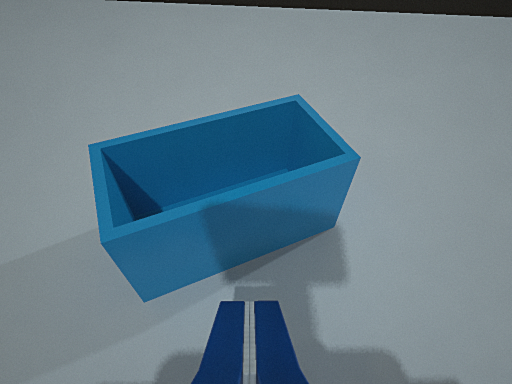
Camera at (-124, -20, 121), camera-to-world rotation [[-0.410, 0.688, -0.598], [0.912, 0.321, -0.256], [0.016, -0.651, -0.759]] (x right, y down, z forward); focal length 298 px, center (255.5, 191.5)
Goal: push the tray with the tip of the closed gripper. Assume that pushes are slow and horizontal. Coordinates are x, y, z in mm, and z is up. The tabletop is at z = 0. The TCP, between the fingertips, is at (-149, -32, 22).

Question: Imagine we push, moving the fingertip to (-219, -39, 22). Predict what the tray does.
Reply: It slides, and turns counterclockwise by about 25° (seen from above).

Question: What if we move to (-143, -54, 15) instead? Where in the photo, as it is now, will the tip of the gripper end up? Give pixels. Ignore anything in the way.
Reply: (180, 323)

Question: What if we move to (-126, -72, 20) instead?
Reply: (99, 346)

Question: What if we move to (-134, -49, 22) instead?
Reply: (174, 353)

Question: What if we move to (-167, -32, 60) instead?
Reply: (278, 215)

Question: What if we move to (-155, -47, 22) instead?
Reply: (216, 293)

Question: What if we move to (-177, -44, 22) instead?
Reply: (252, 243)
